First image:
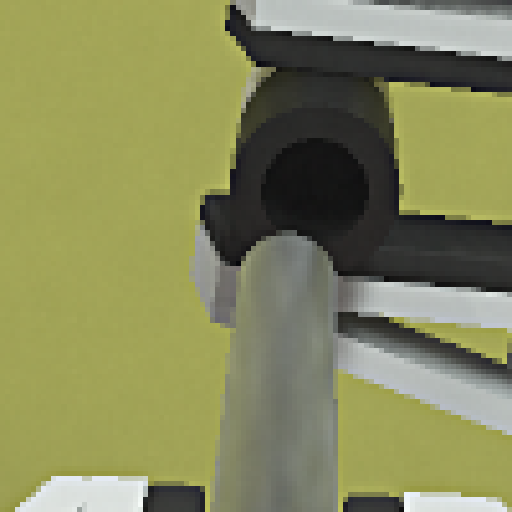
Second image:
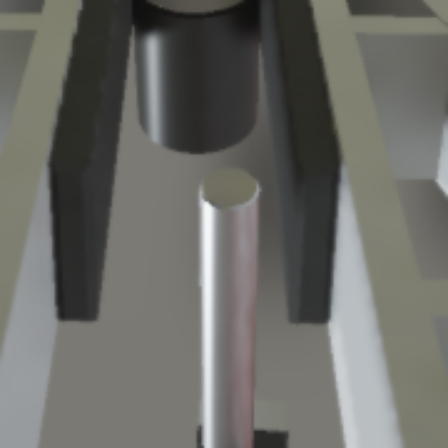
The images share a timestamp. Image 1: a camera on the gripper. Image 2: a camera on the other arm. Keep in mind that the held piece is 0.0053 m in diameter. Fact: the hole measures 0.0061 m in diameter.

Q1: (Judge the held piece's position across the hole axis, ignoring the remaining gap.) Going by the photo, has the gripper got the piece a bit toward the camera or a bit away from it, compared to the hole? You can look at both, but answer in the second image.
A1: A bit away from the camera, 1.1 mm.

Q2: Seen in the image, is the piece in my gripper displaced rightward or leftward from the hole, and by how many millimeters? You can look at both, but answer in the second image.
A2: Rightward, 2.6 mm

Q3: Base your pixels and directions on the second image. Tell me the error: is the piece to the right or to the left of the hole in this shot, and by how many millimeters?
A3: To the right, 2.6 millimeters
